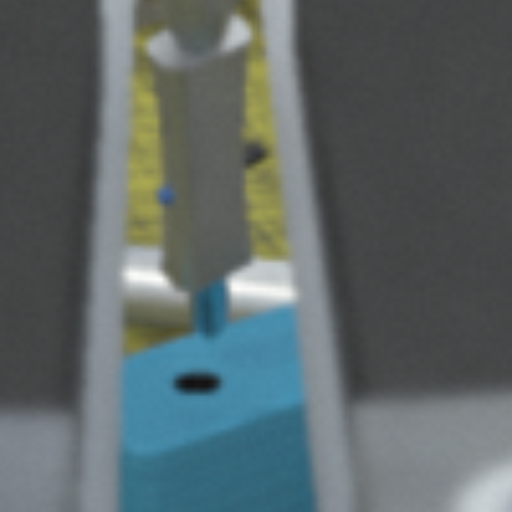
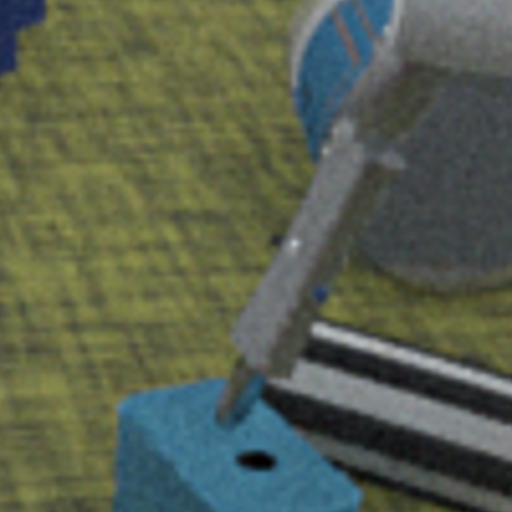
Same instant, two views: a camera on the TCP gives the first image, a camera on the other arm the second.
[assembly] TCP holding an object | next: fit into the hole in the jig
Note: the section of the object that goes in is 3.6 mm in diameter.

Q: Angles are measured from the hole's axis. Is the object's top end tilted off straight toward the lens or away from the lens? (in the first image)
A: Toward the lens, 20 degrees.

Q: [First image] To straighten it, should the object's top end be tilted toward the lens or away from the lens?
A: Away from the lens, 20 degrees.

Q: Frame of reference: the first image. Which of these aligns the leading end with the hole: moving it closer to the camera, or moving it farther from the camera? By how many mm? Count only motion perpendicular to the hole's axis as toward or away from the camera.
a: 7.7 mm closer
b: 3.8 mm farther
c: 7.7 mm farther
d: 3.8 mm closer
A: d

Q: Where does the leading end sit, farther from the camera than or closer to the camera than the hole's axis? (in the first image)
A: farther
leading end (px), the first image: (210, 334)
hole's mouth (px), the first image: (197, 383)
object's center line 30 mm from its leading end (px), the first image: (200, 81)
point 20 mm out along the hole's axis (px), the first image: (188, 176)
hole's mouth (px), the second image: (256, 460)
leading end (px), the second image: (222, 426)
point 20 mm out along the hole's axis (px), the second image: (274, 284)
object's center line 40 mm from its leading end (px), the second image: (397, 92)
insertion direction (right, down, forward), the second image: [-0.04, 0.80, 0.60]
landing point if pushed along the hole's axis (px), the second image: (220, 450)
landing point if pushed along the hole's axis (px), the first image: (211, 361)

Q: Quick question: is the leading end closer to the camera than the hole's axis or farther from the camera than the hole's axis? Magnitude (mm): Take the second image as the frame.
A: farther, 1.3 mm

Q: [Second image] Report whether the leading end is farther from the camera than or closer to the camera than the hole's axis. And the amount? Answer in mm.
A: farther, 1.3 mm

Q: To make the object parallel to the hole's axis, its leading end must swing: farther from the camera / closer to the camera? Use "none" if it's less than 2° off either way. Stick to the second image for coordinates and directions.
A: none
